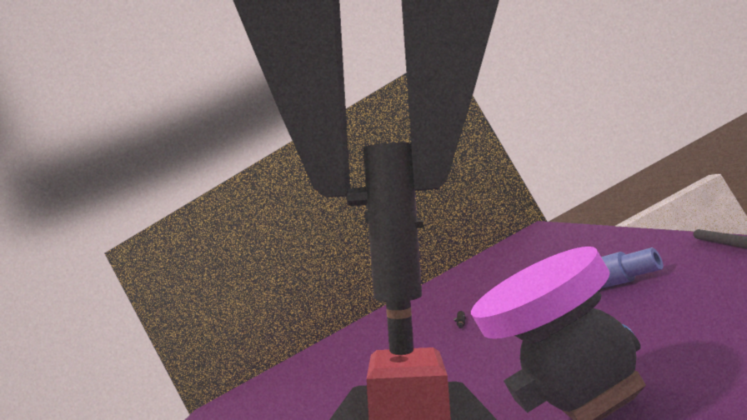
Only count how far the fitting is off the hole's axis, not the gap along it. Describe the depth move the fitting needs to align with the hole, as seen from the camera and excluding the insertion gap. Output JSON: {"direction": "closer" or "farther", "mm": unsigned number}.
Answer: {"direction": "farther", "mm": 29.6}

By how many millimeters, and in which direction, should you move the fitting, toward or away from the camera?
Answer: 29.6 mm away from the camera

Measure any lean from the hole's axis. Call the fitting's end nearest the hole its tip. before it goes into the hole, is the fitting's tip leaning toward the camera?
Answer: no

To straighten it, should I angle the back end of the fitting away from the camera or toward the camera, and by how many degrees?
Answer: Away from the camera, 3.5 degrees

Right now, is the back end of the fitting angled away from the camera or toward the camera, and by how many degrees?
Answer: Toward the camera, 3.5 degrees
